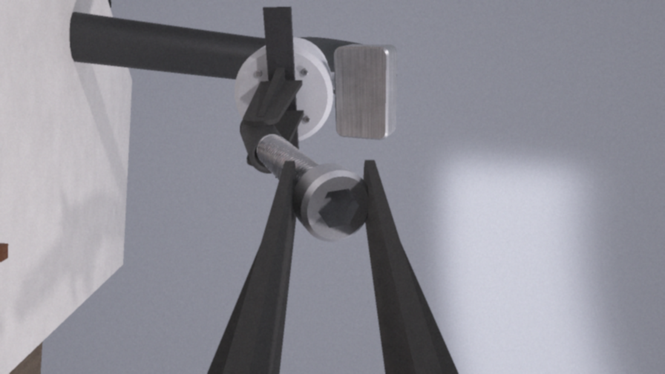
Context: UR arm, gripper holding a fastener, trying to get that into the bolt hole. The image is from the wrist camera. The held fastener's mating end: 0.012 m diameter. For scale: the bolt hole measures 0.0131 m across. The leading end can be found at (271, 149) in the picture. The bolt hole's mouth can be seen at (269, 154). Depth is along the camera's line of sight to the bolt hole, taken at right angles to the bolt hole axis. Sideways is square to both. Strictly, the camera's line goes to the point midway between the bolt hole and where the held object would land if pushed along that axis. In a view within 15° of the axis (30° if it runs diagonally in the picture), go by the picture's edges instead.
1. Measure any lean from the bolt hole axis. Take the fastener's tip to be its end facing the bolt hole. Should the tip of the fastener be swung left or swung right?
It should be swung right.
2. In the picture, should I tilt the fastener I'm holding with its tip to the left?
No
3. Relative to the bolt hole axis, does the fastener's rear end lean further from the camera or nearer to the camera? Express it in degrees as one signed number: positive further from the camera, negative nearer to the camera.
-1
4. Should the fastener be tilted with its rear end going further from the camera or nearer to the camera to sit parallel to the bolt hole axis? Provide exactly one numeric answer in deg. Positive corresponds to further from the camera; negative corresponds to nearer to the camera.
1
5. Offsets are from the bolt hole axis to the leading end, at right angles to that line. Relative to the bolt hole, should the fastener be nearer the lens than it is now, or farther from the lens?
Farther
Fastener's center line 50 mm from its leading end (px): (316, 188)
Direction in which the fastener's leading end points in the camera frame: [-0.36, -0.29, 0.89]
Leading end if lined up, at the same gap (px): (282, 179)
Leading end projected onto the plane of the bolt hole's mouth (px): (260, 128)
